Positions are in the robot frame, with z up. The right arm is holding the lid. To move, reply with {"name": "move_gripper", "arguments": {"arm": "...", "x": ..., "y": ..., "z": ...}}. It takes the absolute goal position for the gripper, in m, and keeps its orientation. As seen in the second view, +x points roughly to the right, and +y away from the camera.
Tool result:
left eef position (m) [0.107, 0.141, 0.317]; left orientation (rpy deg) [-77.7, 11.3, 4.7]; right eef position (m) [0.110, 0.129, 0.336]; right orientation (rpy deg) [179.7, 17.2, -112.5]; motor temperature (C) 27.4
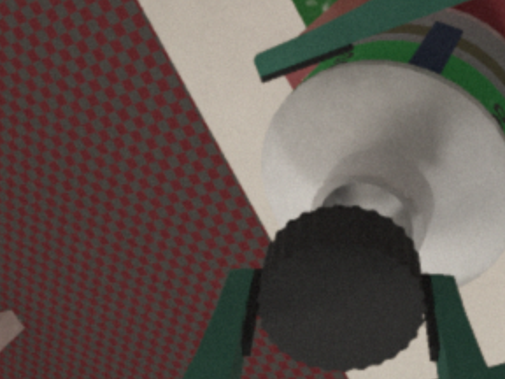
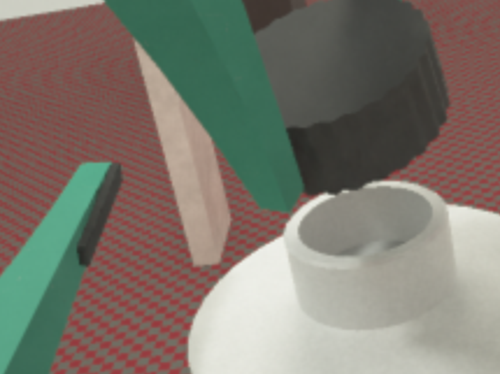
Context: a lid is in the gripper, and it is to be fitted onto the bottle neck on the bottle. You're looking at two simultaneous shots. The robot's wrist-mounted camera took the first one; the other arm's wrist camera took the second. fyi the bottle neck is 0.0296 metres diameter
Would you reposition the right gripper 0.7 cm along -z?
{"name": "move_gripper", "arguments": {"arm": "right", "x": 0.110, "y": 0.129, "z": 0.329}}

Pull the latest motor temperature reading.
27.4 C

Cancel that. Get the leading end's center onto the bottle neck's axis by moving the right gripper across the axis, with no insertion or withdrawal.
{"name": "move_gripper", "arguments": {"arm": "right", "x": 0.110, "y": 0.129, "z": 0.336}}
